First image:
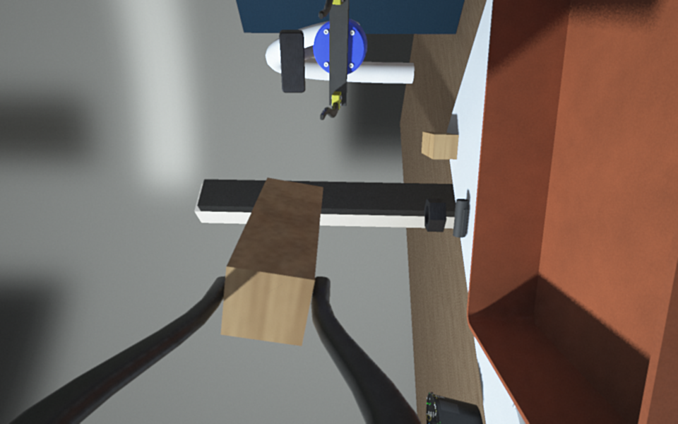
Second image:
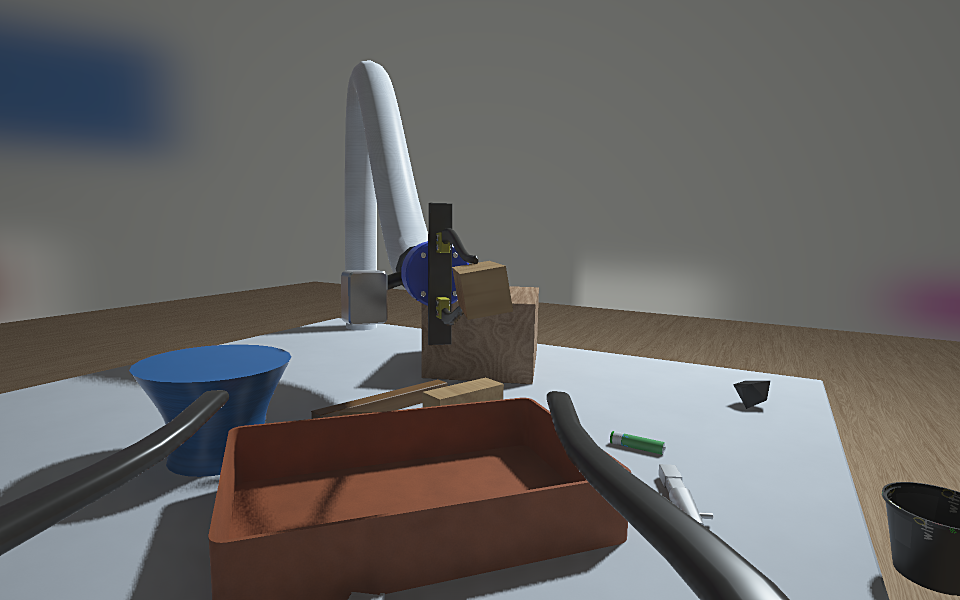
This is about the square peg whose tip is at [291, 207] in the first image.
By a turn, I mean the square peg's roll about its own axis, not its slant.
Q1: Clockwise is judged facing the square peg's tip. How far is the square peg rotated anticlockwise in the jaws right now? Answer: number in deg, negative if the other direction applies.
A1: +10
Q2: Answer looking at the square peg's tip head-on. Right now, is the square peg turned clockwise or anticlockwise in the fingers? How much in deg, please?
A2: anticlockwise, 10°
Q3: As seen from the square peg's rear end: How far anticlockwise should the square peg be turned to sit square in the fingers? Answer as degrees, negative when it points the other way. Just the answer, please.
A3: +10
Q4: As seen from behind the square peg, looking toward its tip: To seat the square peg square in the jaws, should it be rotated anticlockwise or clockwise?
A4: anticlockwise
